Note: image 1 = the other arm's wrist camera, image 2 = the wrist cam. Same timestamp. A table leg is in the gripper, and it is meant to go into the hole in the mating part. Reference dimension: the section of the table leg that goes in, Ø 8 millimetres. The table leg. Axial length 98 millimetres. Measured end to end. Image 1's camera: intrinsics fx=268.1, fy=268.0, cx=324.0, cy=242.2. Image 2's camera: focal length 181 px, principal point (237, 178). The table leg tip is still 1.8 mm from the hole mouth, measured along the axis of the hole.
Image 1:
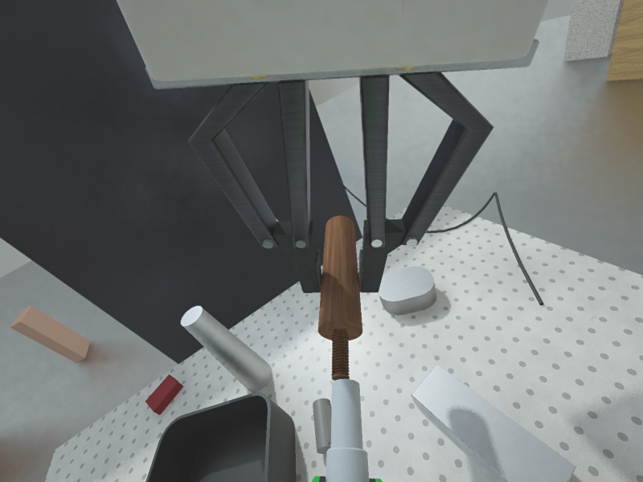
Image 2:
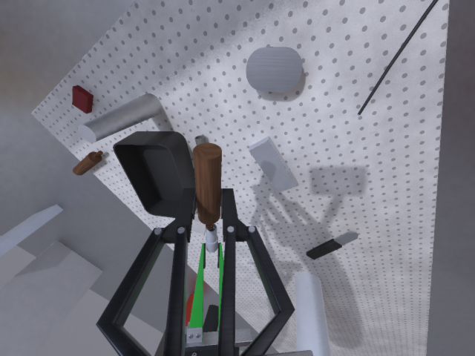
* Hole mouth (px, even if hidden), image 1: (345, 383)
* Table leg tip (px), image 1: (340, 378)
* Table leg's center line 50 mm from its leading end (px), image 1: (340, 283)
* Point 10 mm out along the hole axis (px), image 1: (345, 359)
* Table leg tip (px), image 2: (209, 226)
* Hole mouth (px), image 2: (211, 227)
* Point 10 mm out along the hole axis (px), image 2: (211, 222)
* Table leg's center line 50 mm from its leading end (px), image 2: (208, 196)
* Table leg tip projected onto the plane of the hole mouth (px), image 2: (209, 227)
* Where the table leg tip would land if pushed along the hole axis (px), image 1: (340, 383)

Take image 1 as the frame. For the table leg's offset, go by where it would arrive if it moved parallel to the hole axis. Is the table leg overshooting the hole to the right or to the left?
left

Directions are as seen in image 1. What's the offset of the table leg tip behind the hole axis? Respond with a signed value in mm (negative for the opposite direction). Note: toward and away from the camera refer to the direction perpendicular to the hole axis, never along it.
0

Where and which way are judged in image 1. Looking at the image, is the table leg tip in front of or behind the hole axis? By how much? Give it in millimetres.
0 mm

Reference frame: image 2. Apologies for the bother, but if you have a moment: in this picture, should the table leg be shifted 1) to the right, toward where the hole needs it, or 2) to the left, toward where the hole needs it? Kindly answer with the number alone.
1

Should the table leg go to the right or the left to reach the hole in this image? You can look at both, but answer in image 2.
The right
